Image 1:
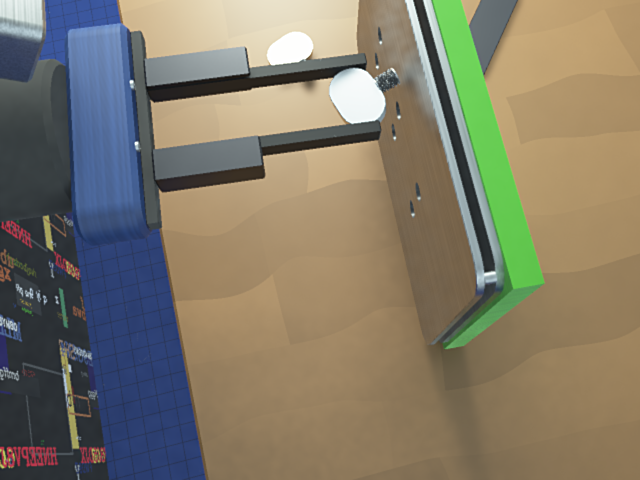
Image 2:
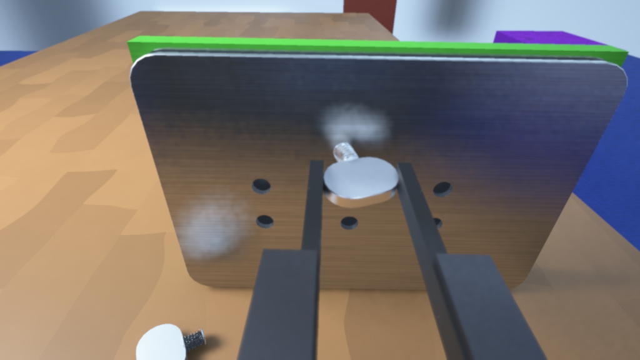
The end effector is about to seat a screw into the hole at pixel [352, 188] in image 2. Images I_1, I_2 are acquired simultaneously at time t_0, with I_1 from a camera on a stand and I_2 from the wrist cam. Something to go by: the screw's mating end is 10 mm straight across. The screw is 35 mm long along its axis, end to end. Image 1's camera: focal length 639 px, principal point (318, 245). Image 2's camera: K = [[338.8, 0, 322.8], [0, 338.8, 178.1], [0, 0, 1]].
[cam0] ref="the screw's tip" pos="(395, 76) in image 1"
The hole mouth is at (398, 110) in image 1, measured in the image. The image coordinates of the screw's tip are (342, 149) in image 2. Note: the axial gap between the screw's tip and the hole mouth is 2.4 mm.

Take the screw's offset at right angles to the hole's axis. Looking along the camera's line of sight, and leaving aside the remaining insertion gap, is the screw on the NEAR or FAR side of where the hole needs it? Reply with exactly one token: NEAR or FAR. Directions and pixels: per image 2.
NEAR
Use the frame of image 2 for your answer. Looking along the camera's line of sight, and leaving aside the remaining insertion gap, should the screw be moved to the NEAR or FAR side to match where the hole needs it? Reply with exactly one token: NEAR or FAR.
FAR
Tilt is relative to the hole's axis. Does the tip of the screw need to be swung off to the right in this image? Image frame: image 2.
Yes.
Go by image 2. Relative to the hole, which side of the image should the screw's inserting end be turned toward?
Right
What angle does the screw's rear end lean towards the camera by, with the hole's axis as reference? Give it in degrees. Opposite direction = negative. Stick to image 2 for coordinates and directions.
-12.5
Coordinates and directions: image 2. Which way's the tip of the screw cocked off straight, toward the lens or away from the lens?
Toward
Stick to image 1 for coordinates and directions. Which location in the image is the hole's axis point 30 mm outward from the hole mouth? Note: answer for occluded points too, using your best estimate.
(344, 119)
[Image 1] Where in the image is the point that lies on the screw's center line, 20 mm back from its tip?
(362, 96)
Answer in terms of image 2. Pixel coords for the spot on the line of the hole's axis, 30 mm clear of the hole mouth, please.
(356, 225)
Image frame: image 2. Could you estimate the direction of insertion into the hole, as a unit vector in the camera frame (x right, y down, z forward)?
[0.00, -0.56, 0.83]
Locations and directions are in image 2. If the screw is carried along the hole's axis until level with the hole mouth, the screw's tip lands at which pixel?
(342, 147)
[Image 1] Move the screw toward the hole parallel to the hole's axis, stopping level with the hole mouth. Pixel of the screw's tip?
(400, 75)
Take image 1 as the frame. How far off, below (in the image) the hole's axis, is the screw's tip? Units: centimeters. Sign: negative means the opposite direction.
-1.80
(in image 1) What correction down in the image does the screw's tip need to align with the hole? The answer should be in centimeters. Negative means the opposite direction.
1.80
